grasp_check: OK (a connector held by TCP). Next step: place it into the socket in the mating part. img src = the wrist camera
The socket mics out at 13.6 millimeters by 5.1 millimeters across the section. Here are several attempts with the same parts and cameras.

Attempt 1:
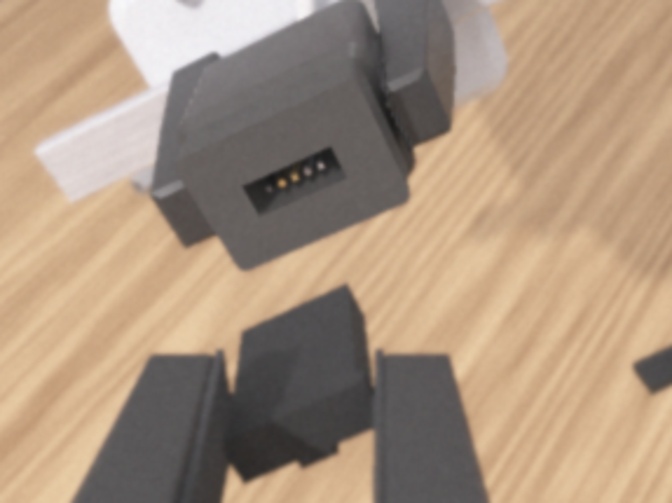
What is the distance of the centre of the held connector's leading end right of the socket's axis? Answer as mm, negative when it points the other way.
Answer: 2.8
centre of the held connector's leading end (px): (303, 322)
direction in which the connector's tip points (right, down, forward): [-0.07, -0.49, 0.87]
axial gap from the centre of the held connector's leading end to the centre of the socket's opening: 30.0 mm

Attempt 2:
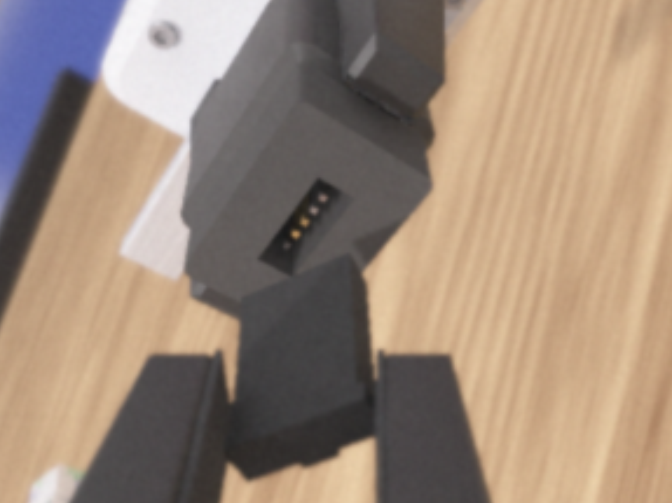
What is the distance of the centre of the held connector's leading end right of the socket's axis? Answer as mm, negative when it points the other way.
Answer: 0.0
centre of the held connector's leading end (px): (304, 288)
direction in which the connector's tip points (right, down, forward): [-0.06, -0.69, 0.73]
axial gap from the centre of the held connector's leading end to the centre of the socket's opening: 11.5 mm

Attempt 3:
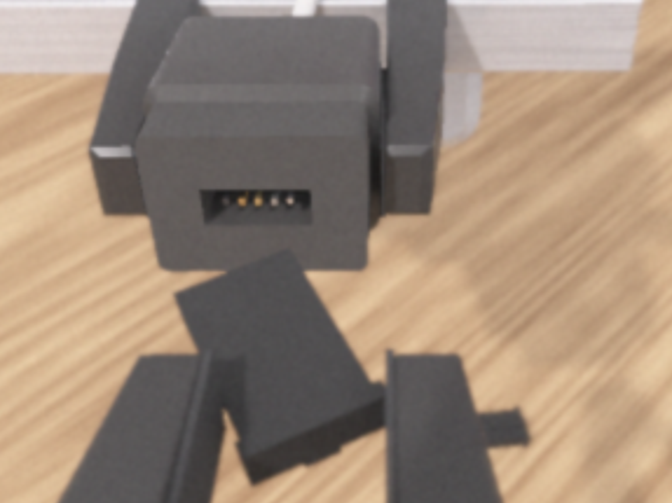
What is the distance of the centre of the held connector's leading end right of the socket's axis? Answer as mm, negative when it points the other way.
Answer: -0.5
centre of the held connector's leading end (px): (235, 282)
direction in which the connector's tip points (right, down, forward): [-0.44, -0.70, 0.57]
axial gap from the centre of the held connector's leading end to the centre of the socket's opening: 19.1 mm

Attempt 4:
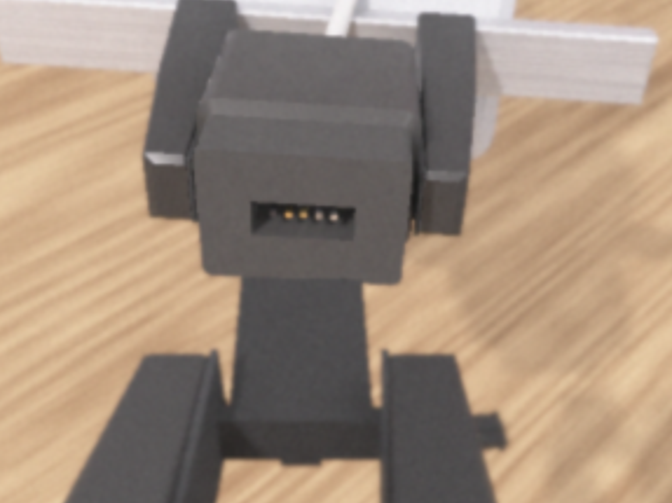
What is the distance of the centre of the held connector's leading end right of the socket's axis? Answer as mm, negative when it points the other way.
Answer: 1.0
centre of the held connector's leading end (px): (302, 293)
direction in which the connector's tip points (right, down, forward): [-0.07, -0.66, 0.75]
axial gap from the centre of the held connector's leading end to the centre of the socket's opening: 21.6 mm

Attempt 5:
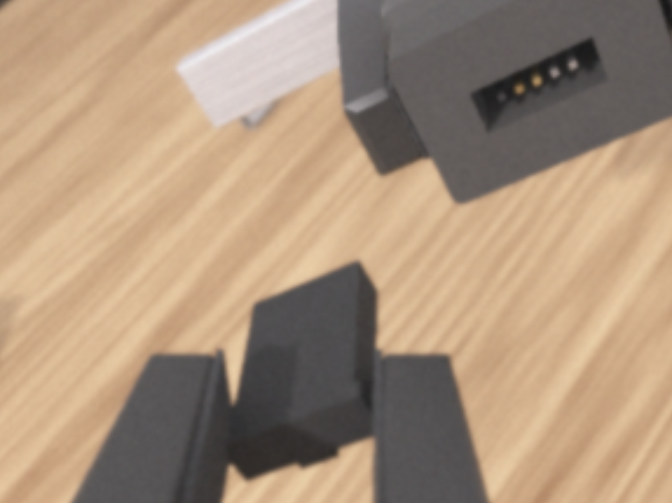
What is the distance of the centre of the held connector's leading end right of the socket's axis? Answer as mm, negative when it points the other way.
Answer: -23.1
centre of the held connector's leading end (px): (315, 295)
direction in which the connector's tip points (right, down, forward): [0.00, -0.65, 0.76]
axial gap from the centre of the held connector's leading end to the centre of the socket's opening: 12.3 mm

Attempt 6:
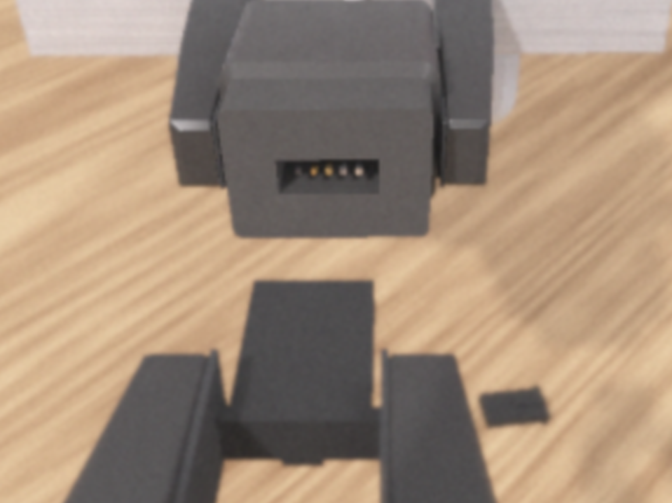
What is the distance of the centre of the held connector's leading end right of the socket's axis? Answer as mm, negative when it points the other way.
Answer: 0.0
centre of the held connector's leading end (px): (315, 295)
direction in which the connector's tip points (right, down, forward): [0.00, -0.65, 0.76]
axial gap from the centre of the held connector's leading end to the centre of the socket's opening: 26.8 mm

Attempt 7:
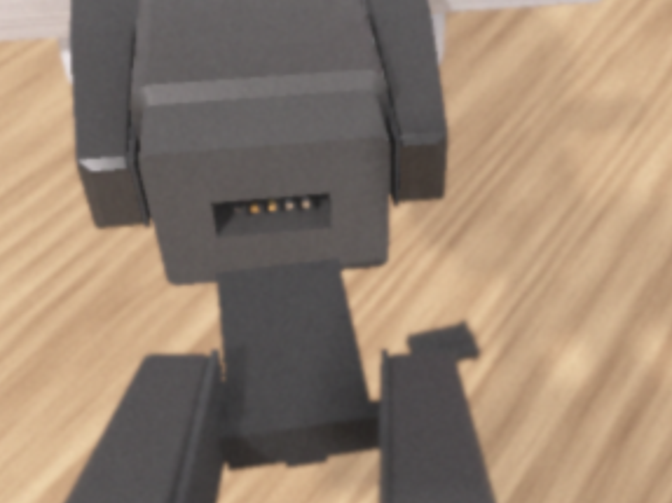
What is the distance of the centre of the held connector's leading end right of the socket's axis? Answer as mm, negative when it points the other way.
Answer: 0.0
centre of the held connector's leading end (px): (279, 279)
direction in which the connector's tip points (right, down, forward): [-0.18, -0.73, 0.66]
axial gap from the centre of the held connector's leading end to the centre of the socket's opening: 11.2 mm

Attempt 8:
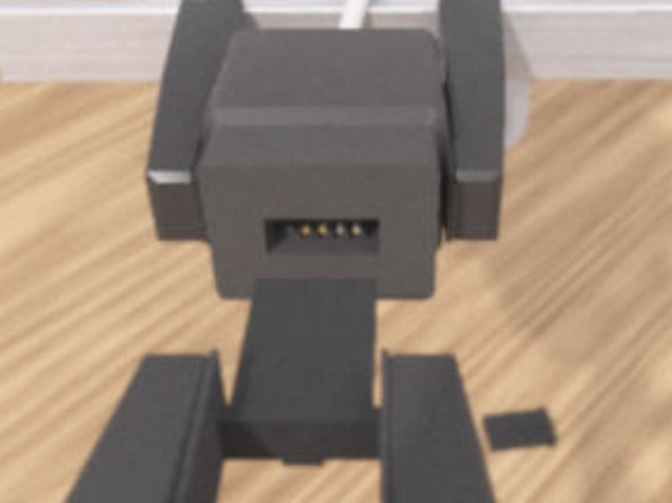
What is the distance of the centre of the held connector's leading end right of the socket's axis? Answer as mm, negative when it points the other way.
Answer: 0.1
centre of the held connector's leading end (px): (317, 293)
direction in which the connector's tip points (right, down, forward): [0.01, -0.66, 0.75]
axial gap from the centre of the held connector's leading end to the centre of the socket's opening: 11.3 mm
